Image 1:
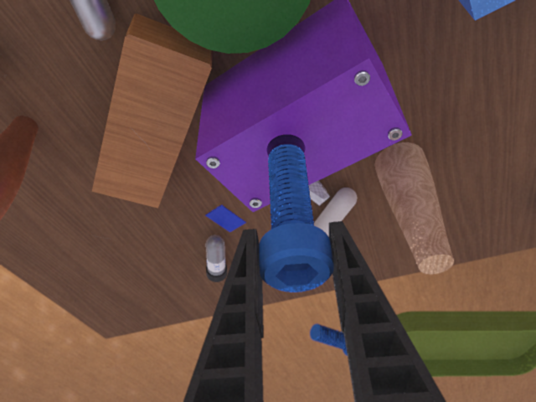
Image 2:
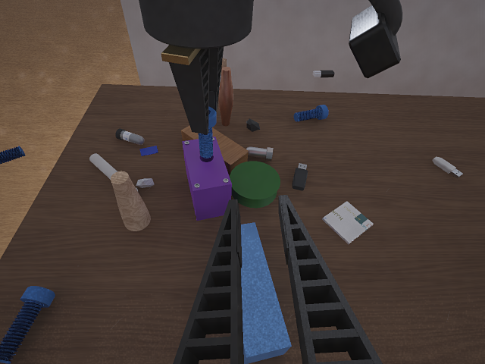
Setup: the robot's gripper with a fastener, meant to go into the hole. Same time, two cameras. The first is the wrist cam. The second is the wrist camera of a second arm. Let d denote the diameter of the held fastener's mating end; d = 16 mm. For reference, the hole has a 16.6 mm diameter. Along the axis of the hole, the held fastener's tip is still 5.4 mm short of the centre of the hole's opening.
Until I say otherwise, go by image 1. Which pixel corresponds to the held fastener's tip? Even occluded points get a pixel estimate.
(286, 157)
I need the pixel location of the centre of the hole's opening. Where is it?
(285, 149)
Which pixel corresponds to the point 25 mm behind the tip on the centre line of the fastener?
(290, 201)
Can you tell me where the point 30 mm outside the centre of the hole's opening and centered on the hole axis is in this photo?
(290, 200)
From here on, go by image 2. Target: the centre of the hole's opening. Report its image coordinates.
(206, 157)
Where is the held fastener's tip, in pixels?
(206, 153)
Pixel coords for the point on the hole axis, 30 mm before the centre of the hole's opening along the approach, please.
(205, 137)
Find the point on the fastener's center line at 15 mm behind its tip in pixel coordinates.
(206, 144)
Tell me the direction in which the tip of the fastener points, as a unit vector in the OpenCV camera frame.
[-0.06, 0.65, 0.75]
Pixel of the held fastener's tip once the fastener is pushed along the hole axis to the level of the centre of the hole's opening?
(206, 157)
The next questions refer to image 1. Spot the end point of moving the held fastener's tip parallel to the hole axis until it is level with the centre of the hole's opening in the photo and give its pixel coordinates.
(285, 149)
